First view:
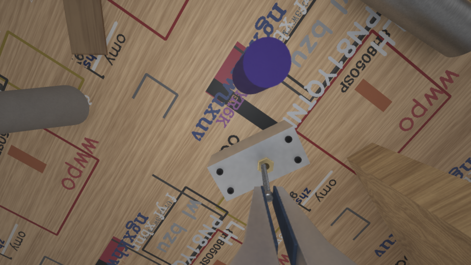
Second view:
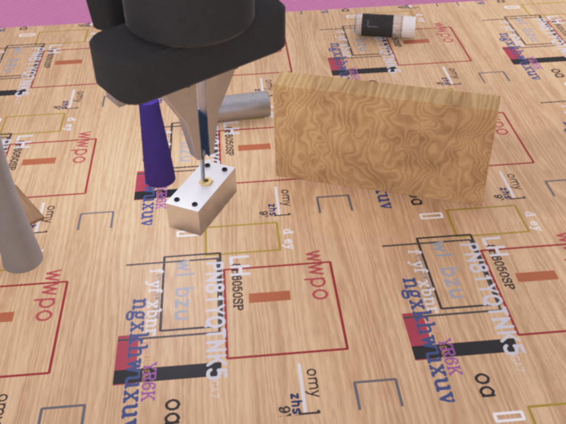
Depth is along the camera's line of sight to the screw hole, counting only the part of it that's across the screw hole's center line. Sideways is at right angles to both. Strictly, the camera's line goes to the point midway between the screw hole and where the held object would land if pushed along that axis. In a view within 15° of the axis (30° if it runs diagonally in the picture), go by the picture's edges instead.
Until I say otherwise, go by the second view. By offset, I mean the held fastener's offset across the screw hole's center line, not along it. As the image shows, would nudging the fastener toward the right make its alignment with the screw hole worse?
No
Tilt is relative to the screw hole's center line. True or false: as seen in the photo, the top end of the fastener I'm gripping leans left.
False
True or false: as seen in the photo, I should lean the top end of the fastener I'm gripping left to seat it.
True
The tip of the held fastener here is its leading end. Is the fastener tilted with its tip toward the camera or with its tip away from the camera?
It's tilted 10° with its tip away from the camera.
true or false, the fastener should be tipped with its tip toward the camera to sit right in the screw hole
true
